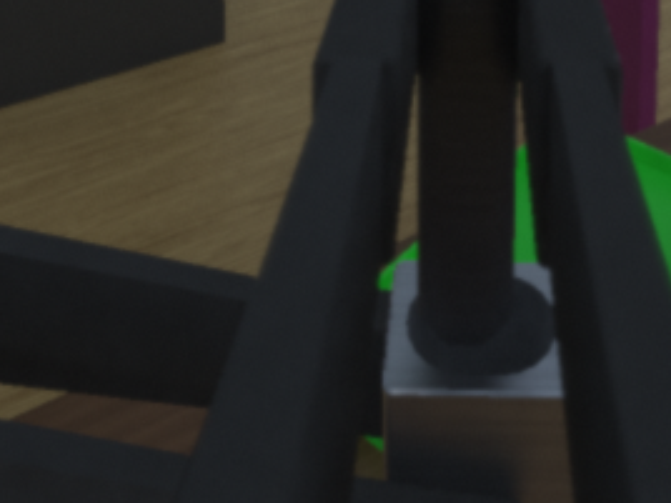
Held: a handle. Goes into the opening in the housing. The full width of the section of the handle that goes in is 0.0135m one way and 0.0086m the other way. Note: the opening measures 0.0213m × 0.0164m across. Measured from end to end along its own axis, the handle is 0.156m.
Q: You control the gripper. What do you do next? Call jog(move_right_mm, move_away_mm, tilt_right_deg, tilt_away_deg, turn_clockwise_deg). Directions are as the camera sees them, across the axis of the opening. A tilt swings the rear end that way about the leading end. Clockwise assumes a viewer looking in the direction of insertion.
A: jog(2.2, 1.9, 0, 0, 0)
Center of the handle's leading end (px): (465, 329)
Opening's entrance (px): (481, 321)
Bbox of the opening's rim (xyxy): [406, 273, 556, 375]
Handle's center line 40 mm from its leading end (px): (467, 67)
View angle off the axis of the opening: 45°
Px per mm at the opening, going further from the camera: 6.2
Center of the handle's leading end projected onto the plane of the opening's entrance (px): (465, 332)
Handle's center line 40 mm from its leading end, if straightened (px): (468, 67)
